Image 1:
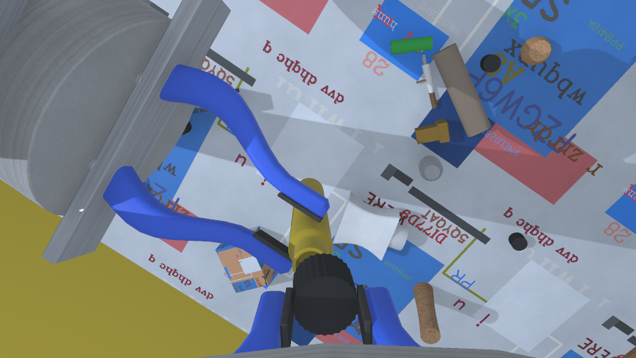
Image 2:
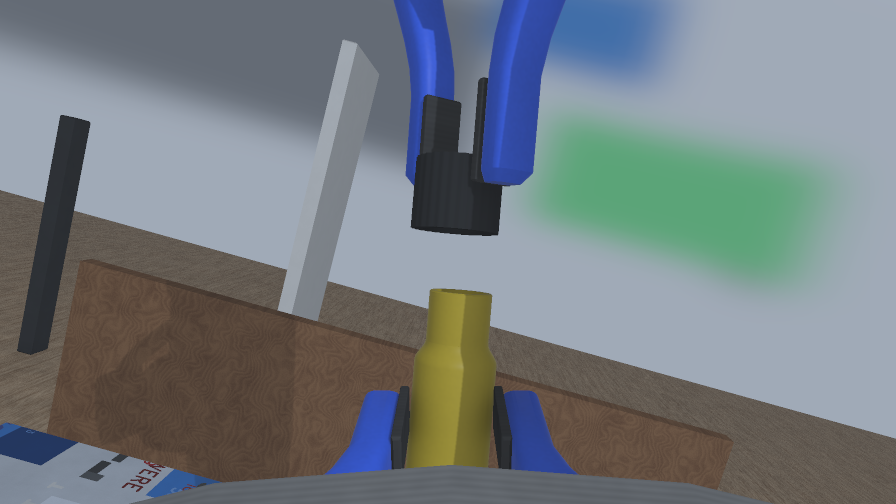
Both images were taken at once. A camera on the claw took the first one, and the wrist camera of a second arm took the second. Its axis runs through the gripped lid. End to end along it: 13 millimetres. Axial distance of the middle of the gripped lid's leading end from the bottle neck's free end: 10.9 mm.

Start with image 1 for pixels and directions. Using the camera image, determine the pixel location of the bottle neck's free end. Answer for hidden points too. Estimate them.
[311, 265]
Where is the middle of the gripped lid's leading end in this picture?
[322, 280]
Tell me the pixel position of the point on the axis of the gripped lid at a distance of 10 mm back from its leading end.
[325, 299]
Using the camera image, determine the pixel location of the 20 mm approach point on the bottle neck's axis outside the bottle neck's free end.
[311, 299]
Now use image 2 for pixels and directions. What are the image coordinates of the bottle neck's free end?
[461, 291]
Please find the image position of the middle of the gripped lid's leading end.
[454, 231]
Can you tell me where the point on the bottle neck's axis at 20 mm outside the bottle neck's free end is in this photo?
[470, 182]
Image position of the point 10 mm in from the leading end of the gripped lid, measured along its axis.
[459, 177]
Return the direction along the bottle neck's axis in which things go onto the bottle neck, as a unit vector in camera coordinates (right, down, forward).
[-0.08, 1.00, 0.02]
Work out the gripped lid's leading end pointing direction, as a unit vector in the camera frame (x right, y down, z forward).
[-0.08, 1.00, -0.01]
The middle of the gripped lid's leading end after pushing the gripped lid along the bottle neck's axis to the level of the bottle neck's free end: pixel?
[449, 289]
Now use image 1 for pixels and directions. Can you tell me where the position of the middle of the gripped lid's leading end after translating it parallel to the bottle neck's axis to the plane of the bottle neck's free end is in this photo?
[321, 263]
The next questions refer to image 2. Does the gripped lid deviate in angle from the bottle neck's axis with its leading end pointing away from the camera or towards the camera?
towards
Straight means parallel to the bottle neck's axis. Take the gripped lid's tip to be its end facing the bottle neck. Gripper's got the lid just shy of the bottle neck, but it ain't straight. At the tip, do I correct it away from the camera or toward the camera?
Away
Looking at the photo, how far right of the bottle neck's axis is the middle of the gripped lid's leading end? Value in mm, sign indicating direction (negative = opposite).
-2
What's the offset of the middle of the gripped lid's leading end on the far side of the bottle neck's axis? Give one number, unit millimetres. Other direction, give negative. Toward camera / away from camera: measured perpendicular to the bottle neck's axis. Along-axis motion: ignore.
+2
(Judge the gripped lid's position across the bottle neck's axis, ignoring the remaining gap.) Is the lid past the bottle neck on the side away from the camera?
Yes
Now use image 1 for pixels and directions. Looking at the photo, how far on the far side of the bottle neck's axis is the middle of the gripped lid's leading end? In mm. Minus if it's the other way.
0
